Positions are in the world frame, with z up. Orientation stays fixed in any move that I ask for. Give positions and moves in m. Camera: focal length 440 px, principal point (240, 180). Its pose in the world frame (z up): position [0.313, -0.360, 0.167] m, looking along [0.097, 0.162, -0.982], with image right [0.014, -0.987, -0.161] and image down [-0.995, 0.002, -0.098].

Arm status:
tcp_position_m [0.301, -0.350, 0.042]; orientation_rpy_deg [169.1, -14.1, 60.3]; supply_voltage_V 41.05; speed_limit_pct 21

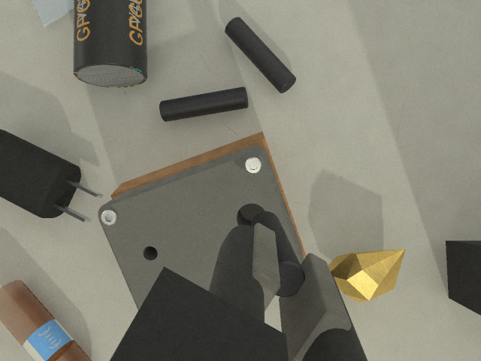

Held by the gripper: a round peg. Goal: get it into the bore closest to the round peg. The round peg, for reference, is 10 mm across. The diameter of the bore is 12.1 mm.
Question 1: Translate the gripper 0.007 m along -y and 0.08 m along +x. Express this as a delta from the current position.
[0.080, -0.007, 0.000]
